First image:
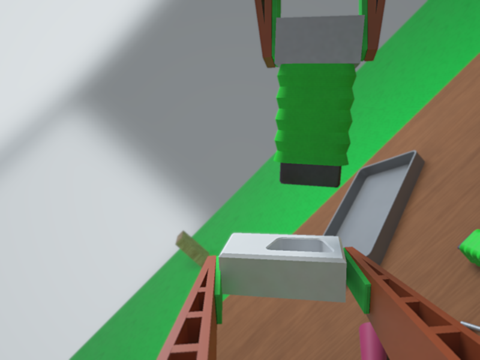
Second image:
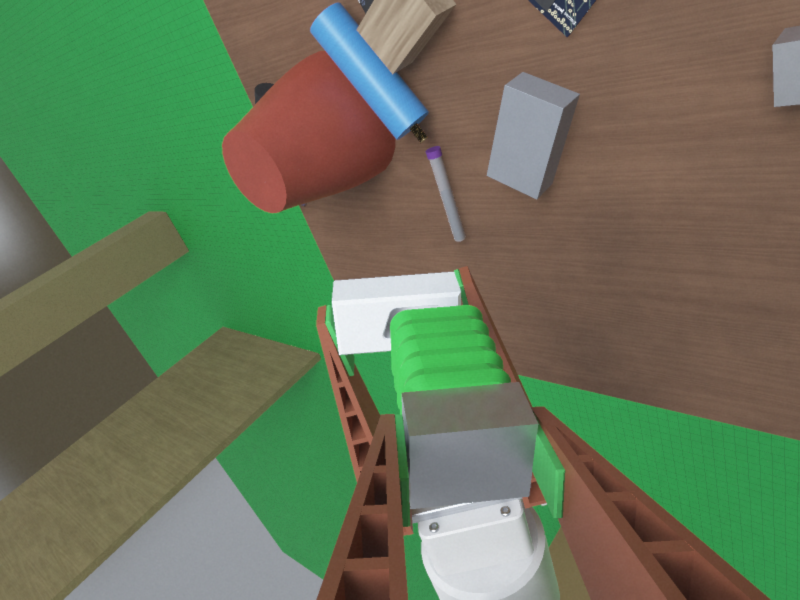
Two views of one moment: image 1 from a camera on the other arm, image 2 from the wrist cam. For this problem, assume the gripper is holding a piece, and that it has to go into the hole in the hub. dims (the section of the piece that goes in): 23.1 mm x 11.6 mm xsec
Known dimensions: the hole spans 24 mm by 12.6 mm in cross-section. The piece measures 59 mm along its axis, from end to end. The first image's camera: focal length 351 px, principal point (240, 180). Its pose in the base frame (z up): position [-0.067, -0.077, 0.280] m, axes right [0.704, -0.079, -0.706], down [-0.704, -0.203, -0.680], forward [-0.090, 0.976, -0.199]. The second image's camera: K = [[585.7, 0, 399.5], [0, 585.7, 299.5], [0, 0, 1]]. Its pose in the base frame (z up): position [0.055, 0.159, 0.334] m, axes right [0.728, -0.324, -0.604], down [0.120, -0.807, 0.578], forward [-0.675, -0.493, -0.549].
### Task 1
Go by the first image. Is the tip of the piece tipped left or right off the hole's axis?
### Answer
Left

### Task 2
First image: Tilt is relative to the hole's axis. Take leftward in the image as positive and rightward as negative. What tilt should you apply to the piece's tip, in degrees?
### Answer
-3°

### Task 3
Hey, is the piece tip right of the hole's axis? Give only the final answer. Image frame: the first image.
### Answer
Yes

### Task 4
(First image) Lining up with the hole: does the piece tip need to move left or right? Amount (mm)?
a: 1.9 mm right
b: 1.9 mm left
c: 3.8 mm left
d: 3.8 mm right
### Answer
c

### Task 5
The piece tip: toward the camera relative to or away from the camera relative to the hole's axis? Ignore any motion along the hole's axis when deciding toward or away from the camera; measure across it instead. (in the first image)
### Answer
Away

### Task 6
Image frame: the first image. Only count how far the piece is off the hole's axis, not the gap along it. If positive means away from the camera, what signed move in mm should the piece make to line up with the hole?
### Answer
-11.4 mm
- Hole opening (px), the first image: (299, 244)
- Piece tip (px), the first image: (309, 182)
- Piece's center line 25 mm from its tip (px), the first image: (313, 119)
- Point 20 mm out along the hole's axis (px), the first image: (299, 193)
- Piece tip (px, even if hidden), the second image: (431, 327)
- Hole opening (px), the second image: (416, 322)
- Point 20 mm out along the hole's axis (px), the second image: (421, 355)
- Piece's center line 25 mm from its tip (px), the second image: (445, 376)
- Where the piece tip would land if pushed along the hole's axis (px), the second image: (425, 293)
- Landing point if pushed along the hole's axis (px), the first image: (309, 233)

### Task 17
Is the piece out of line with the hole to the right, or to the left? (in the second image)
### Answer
right
